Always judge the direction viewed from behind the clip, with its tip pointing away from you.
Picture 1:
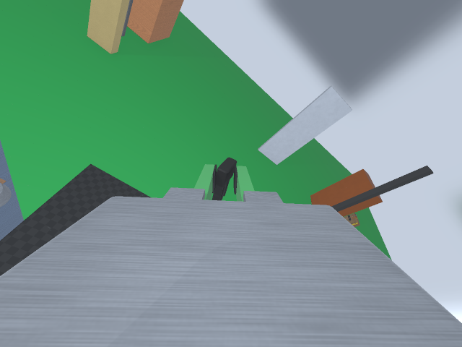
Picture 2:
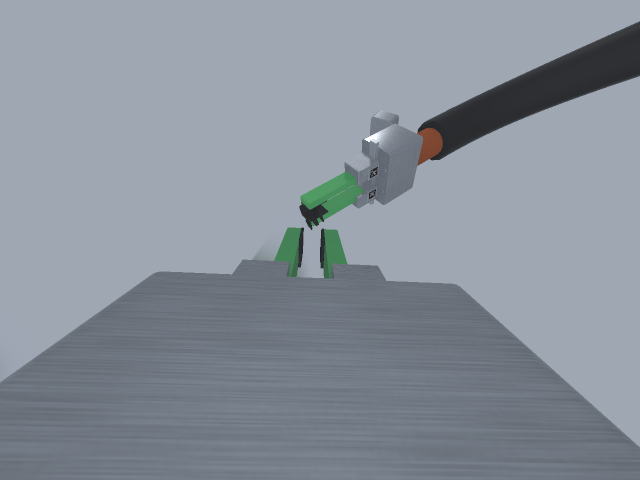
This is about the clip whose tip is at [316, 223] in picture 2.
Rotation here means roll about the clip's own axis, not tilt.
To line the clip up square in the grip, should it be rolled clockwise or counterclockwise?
counterclockwise
